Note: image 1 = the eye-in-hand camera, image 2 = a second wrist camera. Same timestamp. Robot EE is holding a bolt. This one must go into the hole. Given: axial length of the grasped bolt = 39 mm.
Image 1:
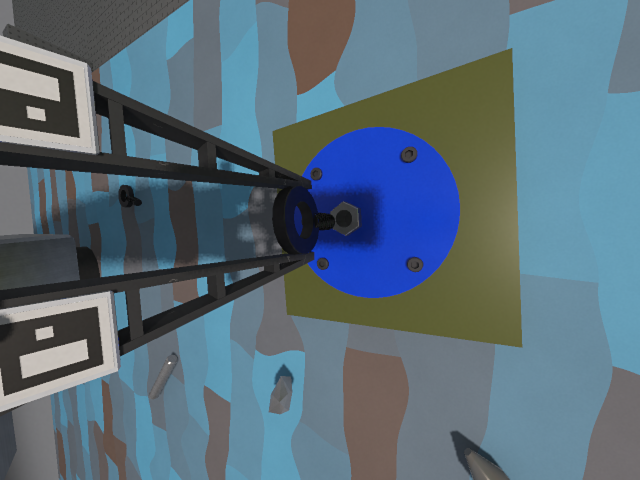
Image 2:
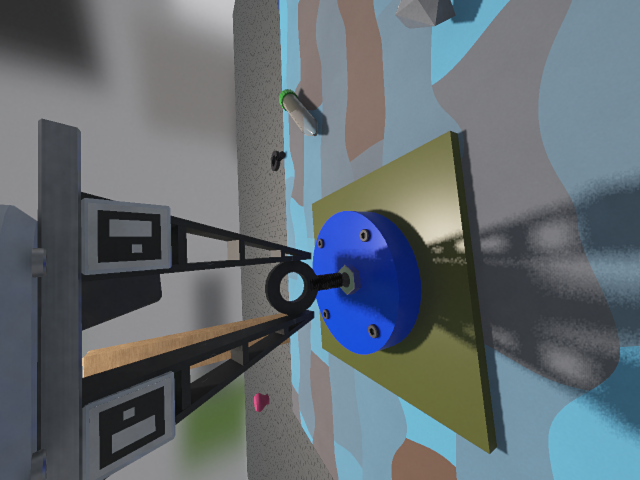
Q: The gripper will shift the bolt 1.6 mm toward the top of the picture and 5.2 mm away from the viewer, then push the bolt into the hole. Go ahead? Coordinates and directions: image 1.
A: No. That move goes the wrong way. Swing the bolt's tail end 2° away from the viewer, pivoting on its tip. Move the bolt 1.6 mm toward the top of the picture and 5.2 mm toward the viewer. Then push it straight in.
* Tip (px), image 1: [327, 221]
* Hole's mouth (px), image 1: [343, 218]
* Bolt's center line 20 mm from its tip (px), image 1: [307, 221]
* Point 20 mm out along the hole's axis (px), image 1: [325, 218]
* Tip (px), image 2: [340, 279]
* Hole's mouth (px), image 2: [345, 279]
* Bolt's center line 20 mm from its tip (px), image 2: [305, 284]
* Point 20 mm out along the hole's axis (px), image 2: [313, 284]
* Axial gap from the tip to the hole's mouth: 7.1 mm
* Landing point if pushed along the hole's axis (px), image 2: [350, 278]
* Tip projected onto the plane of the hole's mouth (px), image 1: [334, 221]

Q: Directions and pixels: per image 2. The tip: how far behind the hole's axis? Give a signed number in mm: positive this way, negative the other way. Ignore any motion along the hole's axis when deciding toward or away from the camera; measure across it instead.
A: -5.4
